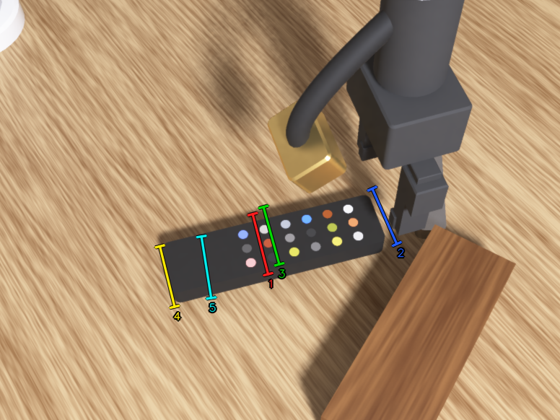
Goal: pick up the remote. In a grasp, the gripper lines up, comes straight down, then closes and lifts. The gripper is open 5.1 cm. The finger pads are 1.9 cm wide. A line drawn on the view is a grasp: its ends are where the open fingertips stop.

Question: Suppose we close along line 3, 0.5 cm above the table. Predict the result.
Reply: A finger hits the remote on the way in.
